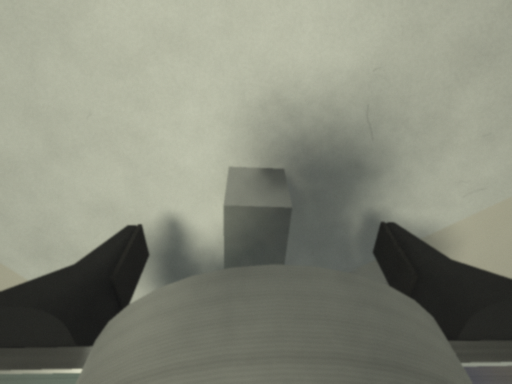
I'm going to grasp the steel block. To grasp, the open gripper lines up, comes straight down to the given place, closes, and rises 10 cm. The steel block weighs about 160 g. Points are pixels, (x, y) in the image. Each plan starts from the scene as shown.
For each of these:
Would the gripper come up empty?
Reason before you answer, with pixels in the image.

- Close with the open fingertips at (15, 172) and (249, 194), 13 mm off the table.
Way in: a finger hits the steel block at (252, 205).
Answer: Yes.

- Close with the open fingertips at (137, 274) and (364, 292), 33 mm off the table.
Way in: clear.
Between the pads: nothing. They close 5 mm short of it.
Answer: Yes.
